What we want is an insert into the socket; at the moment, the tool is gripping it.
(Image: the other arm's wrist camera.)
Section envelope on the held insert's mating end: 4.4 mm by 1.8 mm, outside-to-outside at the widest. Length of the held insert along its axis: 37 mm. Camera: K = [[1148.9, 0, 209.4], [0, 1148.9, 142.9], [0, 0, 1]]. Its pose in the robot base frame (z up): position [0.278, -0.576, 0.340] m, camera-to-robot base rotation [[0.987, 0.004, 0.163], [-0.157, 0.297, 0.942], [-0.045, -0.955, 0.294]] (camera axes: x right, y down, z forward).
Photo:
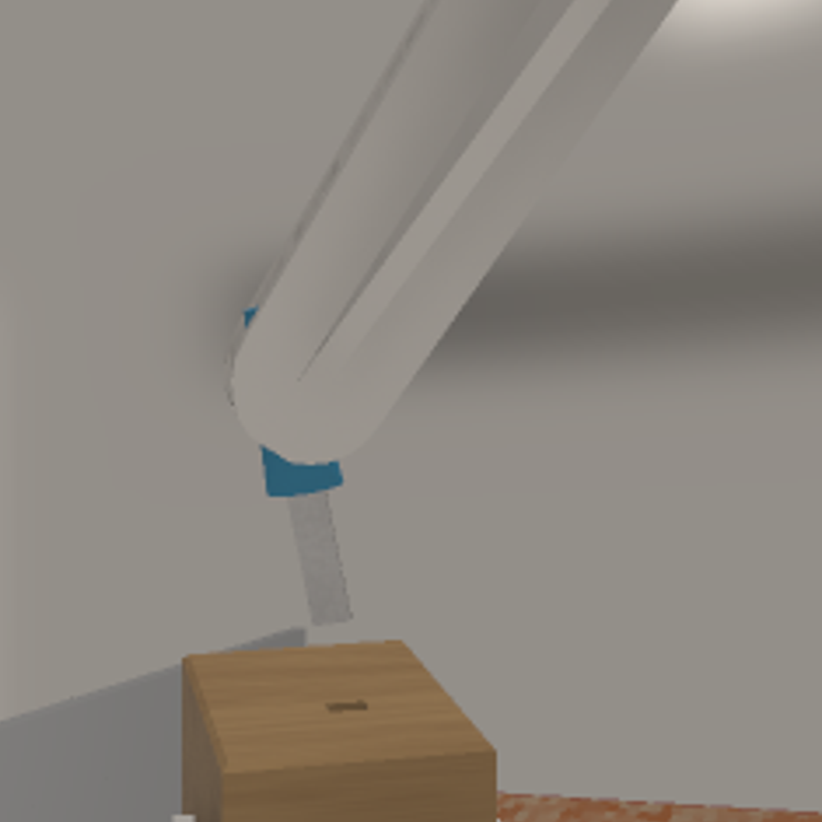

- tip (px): (332, 620)
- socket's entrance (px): (346, 705)
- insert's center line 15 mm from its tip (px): (305, 491)
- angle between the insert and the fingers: 45°
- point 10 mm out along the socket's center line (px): (346, 616)
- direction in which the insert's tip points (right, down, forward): [0.20, 0.98, -0.01]
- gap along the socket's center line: 10 mm
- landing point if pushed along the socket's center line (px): (332, 706)
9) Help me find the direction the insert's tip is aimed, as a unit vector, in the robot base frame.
[0.20, 0.25, -0.95]
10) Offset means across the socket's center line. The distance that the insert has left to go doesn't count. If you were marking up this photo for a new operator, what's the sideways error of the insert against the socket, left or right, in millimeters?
Left, 2 mm
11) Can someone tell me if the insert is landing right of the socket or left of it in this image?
It's landing left of it.
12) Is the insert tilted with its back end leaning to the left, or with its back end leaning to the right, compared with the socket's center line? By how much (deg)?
left, 11°
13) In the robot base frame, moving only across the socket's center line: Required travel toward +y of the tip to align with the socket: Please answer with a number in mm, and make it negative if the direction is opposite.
0
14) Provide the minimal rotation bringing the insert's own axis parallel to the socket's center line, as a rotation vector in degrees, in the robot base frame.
[0, 11, 3]
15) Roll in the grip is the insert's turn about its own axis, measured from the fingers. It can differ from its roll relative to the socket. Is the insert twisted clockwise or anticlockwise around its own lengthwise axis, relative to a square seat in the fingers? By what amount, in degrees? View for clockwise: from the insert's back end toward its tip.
Hard to tell from this view: somewhere between 20° clockwise and 23° anticlockwise. I'd look again from closer, or from another side.
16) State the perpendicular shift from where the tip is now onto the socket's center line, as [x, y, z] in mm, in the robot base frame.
[1.6, 0.0, 0.0]
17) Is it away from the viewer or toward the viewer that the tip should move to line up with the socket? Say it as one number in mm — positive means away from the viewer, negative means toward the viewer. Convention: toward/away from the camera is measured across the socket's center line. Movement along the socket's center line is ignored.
0
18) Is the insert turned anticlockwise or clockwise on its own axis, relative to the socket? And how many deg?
Hard to tell from this view: probably between 31° clockwise and 12° anticlockwise. A closer look or another angle would help.
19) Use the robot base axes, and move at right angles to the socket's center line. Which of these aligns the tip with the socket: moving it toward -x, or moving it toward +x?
+x
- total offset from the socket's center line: 2 mm
